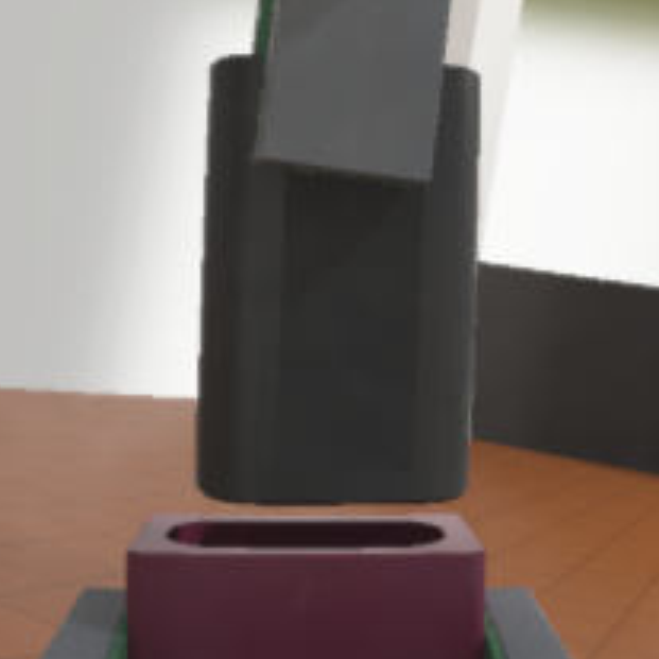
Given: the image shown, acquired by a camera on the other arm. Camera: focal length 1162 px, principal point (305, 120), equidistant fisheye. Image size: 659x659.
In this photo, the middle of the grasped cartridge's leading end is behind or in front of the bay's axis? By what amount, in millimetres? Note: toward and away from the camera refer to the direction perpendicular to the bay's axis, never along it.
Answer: Hard to tell from this view: probably between 7 mm in front and 3 mm behind. I'd look again from closer, or from another side.
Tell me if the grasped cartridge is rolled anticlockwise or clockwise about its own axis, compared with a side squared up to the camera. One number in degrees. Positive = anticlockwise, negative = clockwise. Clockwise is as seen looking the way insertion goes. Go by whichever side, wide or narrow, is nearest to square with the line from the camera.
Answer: 10.4
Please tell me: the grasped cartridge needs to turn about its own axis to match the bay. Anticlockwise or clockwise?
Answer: Clockwise
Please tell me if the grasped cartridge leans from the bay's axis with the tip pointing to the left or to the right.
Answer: Left
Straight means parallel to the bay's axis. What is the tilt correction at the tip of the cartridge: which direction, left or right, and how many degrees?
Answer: Right, 2.0°
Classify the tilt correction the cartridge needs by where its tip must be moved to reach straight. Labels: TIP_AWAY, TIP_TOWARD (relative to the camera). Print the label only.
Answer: TIP_TOWARD
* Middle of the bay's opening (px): (305, 533)
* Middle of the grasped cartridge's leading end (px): (331, 490)
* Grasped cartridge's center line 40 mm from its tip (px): (340, 213)
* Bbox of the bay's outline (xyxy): [166, 520, 445, 548]
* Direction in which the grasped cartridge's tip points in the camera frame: [-0.03, 0.99, -0.10]
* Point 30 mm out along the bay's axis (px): (305, 327)
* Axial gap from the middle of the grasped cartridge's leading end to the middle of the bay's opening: 6 mm
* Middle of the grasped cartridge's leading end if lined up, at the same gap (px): (305, 491)
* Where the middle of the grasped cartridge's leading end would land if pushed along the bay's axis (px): (331, 533)
